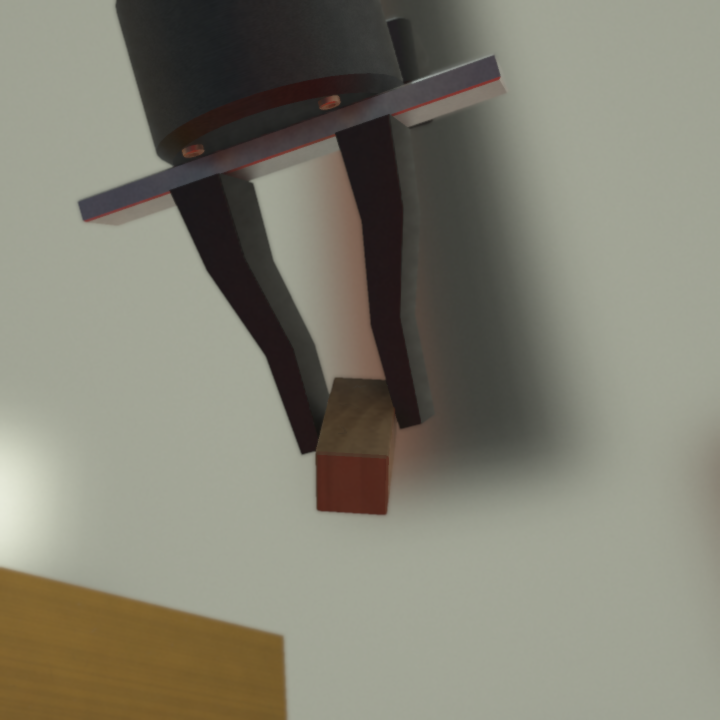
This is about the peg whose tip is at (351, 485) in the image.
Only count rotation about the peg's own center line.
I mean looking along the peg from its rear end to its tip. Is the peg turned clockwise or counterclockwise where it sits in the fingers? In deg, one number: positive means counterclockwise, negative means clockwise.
21

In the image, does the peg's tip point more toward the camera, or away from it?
toward

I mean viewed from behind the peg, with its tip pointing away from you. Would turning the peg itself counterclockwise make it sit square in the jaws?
no
